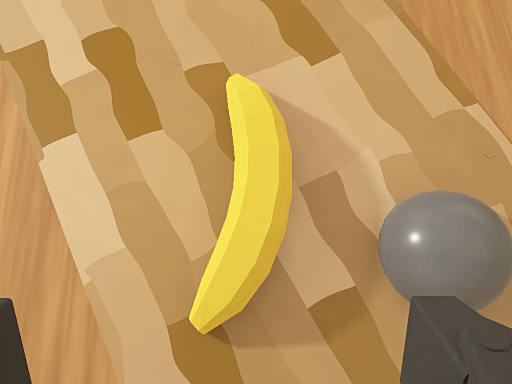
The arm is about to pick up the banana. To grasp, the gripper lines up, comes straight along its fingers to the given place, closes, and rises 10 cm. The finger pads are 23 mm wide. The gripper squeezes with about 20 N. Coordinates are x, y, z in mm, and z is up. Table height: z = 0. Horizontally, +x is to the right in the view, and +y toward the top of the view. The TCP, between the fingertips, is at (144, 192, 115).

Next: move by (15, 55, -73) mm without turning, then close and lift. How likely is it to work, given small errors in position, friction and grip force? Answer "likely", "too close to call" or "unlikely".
unlikely
